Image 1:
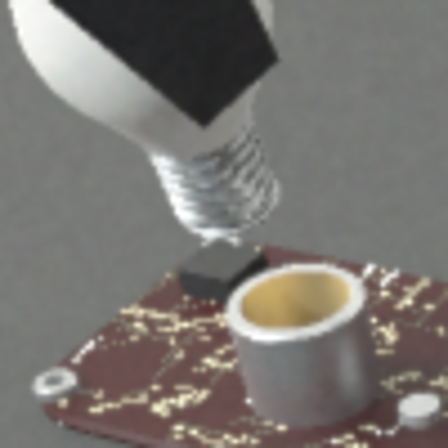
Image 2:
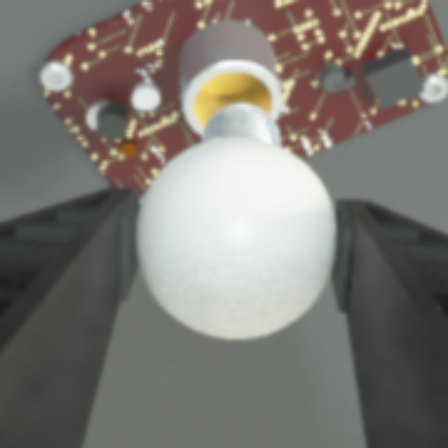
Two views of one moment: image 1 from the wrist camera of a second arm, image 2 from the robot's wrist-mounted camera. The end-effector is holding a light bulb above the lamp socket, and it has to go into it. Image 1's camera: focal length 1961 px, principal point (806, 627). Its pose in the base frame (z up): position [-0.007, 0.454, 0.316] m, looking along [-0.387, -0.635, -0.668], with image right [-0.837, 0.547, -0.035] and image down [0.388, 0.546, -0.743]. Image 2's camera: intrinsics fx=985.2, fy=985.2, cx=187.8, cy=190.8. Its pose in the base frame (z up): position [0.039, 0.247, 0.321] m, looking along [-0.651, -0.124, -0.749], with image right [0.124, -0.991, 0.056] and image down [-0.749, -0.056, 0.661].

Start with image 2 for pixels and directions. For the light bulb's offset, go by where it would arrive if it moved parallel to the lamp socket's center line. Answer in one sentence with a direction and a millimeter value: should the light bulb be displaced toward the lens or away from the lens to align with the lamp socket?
It should be displaced 5.8 mm away from the lens.
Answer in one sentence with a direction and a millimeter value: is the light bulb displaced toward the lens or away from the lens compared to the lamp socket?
It is displaced 5.8 mm toward the lens.
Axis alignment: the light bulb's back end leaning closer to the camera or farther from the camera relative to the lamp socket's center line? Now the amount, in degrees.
Closer, 11 degrees
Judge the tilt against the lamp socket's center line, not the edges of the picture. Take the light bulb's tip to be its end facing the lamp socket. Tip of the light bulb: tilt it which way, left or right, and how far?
5° to the left
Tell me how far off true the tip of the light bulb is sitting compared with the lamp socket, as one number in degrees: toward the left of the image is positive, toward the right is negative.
-5°
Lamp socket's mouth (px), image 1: (295, 299)
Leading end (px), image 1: (230, 204)
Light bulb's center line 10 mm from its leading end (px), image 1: (205, 145)
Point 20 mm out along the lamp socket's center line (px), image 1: (263, 171)
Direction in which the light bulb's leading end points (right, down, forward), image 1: [0.09, 0.58, 0.81]
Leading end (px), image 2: (240, 137)
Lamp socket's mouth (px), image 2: (233, 104)
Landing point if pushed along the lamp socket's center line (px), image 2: (232, 80)
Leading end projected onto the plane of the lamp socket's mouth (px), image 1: (259, 316)
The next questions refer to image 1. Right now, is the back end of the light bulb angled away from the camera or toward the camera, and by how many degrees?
Toward the camera, 10 degrees
